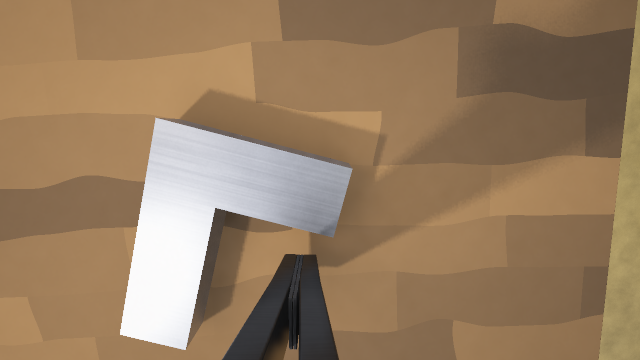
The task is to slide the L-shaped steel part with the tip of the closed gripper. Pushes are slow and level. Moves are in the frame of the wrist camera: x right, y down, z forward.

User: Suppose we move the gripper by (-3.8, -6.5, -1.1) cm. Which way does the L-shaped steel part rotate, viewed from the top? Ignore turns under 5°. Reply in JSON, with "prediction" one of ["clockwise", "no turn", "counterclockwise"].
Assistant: {"prediction": "counterclockwise"}

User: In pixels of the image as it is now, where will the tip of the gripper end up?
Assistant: (205, 120)

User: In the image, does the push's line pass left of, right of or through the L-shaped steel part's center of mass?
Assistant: Right of it

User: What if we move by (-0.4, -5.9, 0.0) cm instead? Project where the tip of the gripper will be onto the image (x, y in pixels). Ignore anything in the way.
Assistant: (291, 137)
